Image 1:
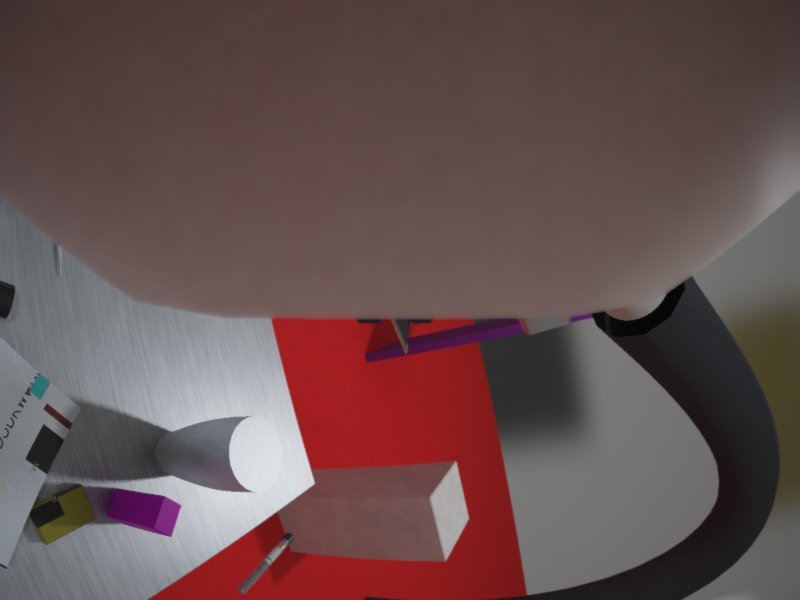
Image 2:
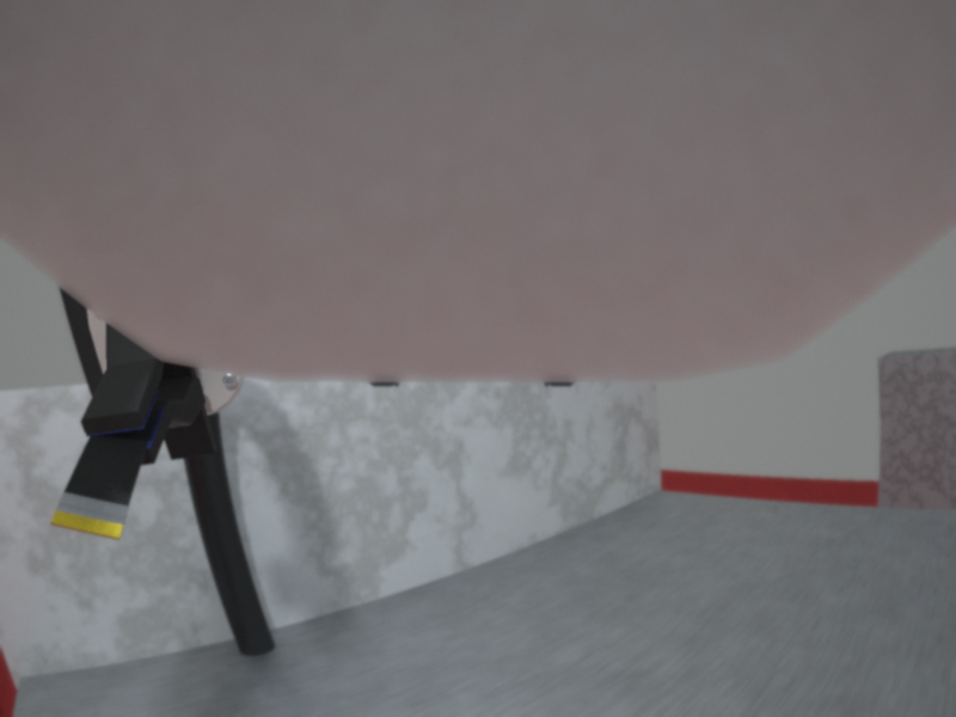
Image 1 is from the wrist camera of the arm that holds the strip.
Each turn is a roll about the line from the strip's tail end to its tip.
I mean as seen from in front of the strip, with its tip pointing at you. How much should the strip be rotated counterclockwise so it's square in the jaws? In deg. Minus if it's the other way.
22
